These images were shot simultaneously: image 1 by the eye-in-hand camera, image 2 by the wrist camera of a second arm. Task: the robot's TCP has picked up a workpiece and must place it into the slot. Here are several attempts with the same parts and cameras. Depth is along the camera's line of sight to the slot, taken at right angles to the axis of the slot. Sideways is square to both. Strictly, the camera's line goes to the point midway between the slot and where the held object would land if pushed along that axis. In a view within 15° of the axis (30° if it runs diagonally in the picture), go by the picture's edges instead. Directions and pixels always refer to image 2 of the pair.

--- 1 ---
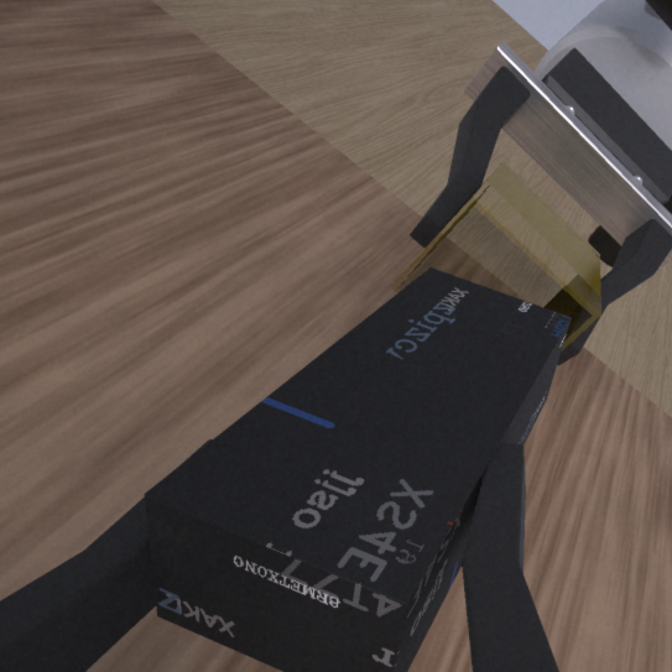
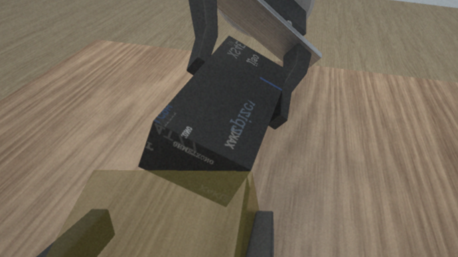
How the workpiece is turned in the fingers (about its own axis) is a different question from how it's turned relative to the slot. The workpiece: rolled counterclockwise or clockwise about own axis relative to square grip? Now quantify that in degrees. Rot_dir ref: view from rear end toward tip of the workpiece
Clockwise, 16°
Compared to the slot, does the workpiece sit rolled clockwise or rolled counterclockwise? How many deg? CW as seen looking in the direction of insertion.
Counterclockwise, 29°
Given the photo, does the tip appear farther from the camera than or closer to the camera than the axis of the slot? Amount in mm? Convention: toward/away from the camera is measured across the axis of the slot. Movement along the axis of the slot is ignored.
Farther, 2 mm
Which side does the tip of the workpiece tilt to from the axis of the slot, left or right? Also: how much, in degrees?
Left, 10°
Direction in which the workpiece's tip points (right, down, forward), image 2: [-0.13, 0.61, -0.78]
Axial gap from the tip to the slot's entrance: 15 mm

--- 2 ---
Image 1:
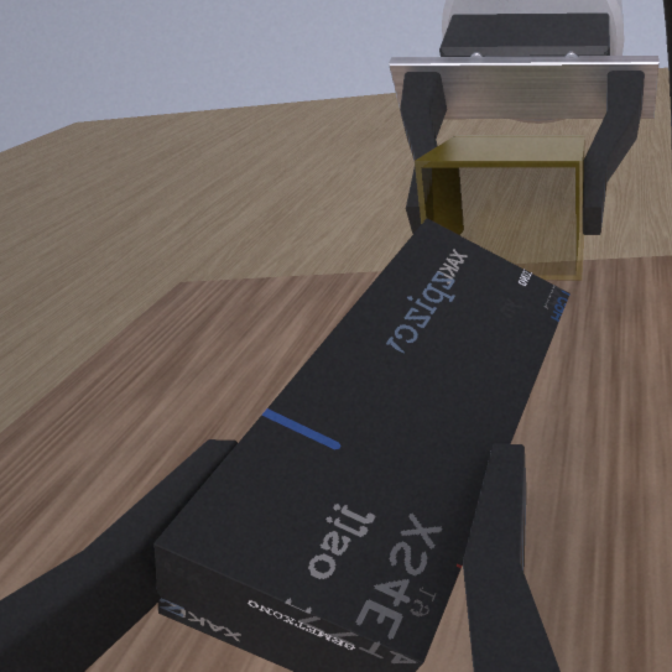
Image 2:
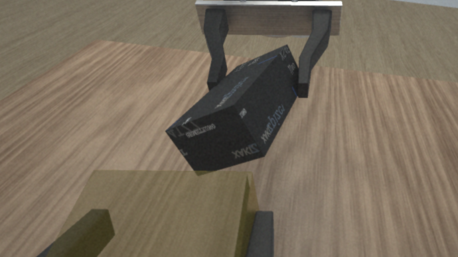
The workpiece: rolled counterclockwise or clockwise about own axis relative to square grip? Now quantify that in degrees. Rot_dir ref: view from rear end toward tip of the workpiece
Clockwise, 26°
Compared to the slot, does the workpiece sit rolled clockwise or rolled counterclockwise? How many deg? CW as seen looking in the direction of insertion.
Clockwise, 27°
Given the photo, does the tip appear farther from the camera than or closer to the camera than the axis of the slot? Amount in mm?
Farther, 7 mm
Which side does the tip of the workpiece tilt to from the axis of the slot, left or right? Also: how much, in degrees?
Left, 16°
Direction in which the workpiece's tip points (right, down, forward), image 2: [-0.21, 0.54, -0.82]
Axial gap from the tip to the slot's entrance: 32 mm

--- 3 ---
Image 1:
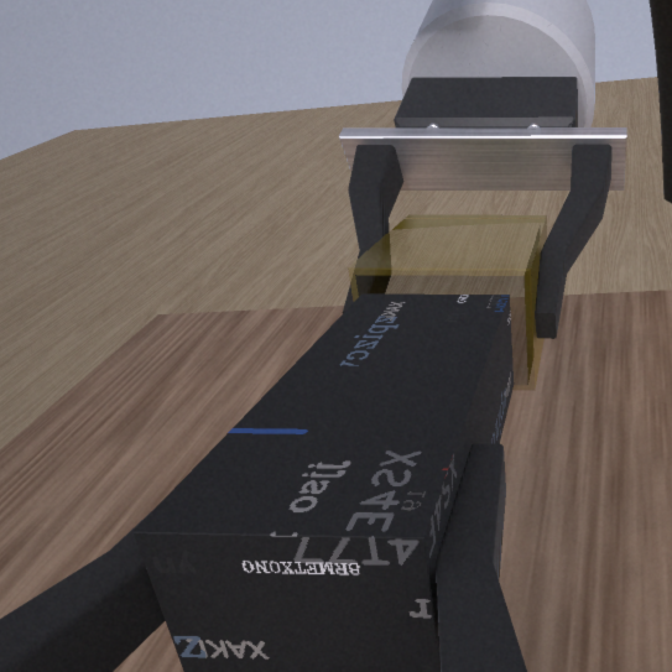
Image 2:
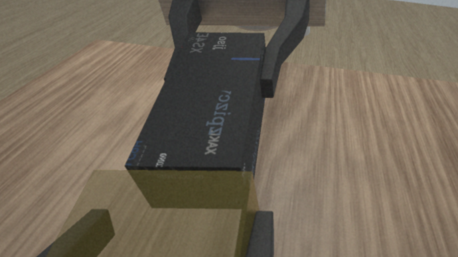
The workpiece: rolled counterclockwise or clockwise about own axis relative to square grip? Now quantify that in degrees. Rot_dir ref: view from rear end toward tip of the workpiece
0°
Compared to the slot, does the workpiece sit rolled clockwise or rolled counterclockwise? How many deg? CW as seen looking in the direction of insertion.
0°
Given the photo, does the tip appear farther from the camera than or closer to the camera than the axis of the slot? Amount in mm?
0 mm
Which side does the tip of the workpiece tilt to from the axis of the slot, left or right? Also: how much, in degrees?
0°
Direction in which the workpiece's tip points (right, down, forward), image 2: [-0.01, 0.75, -0.67]
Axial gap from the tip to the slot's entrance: 5 mm

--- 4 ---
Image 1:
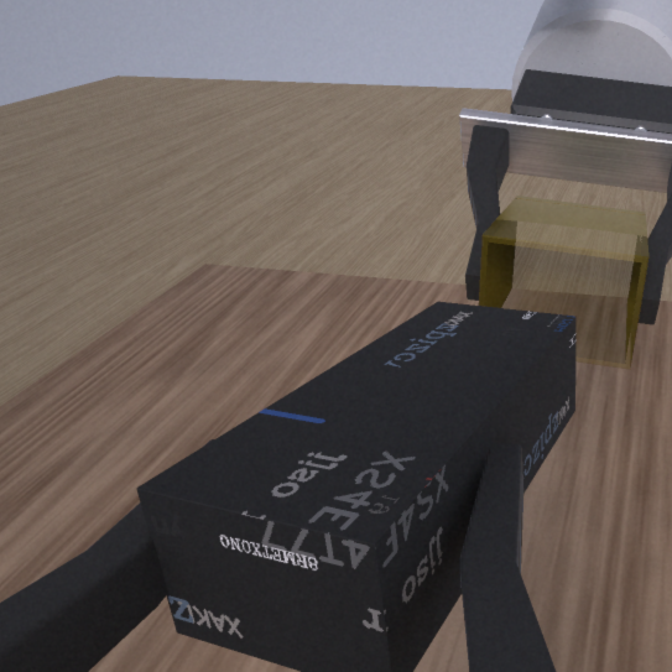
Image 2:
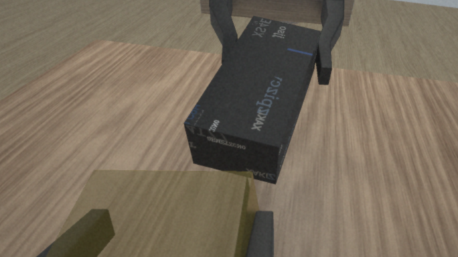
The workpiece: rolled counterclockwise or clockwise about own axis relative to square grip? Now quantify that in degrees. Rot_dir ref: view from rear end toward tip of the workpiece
0°
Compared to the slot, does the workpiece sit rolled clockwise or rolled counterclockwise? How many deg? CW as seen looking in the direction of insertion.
Counterclockwise, 7°
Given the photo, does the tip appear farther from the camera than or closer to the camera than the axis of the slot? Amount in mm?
Farther, 2 mm
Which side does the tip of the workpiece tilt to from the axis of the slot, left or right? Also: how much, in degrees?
Left, 11°
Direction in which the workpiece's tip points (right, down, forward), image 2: [-0.22, 0.74, -0.64]
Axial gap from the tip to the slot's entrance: 24 mm

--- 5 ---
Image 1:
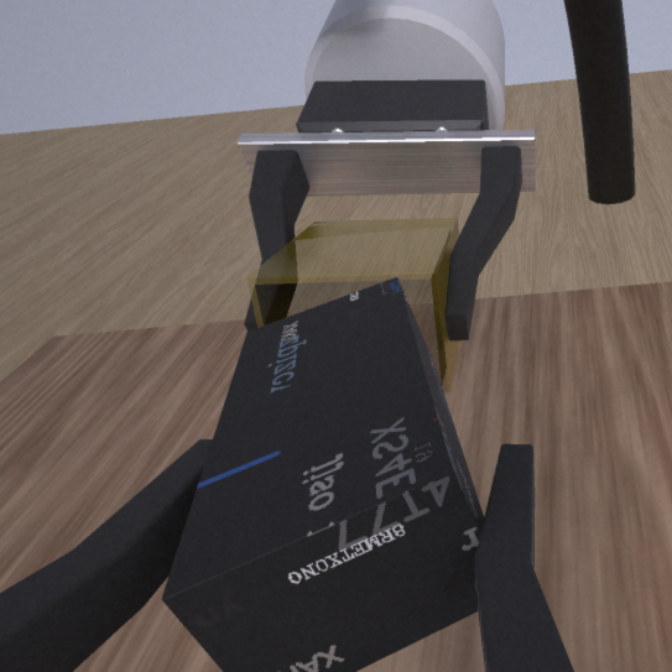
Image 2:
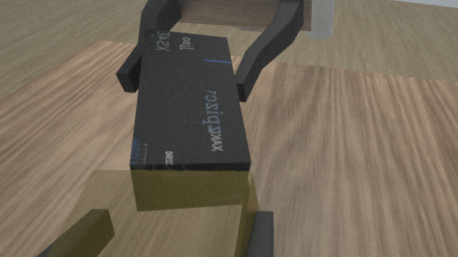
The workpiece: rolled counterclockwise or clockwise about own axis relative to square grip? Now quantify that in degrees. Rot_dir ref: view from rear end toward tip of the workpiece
Counterclockwise, 15°
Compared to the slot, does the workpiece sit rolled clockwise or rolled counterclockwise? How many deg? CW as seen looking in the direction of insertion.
Counterclockwise, 15°
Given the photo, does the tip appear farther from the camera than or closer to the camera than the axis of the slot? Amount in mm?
0 mm
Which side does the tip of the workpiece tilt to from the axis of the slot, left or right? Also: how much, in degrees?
Right, 14°
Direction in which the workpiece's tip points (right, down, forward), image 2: [0.25, 0.73, -0.64]
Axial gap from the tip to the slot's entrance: 5 mm

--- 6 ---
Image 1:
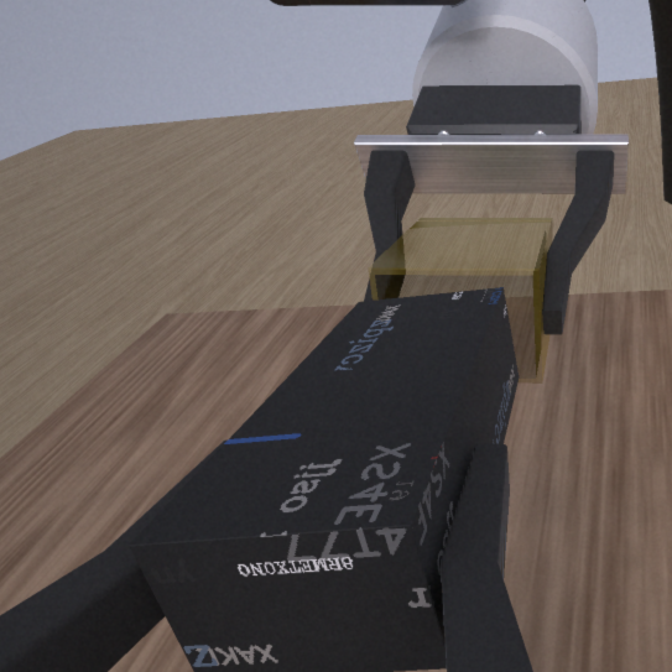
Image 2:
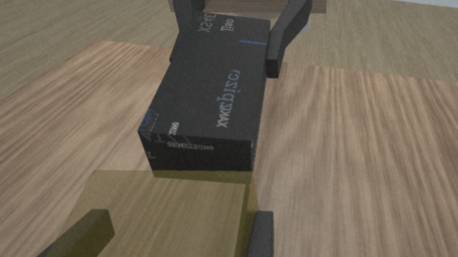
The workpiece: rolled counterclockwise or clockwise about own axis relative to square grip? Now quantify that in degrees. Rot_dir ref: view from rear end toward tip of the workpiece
Counterclockwise, 7°
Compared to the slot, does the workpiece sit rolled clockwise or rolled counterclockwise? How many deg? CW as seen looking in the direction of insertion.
Counterclockwise, 7°
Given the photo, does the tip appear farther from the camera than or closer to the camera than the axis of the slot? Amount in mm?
Closer, 3 mm
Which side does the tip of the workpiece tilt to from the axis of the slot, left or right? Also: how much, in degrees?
0°
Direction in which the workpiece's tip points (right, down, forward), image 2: [-0.01, 0.75, -0.67]
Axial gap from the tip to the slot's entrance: 14 mm
